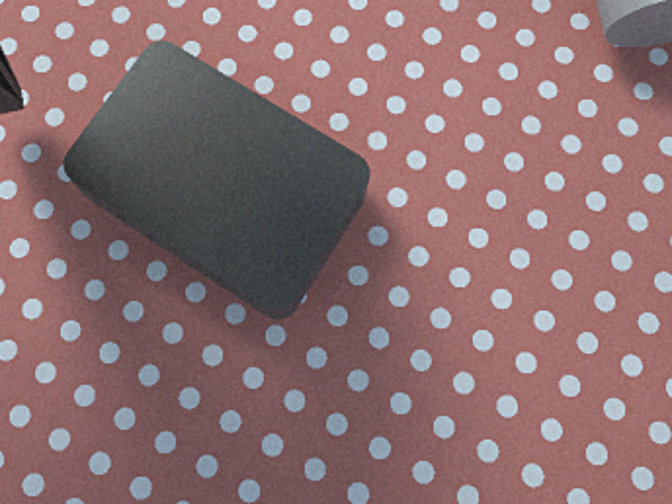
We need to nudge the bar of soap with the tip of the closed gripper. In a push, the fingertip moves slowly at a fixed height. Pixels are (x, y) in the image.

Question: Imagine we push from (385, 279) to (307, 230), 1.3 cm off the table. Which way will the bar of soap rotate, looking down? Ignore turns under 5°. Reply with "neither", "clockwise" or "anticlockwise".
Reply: neither

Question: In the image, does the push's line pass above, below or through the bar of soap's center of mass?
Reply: Through it

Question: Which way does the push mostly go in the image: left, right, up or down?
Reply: left
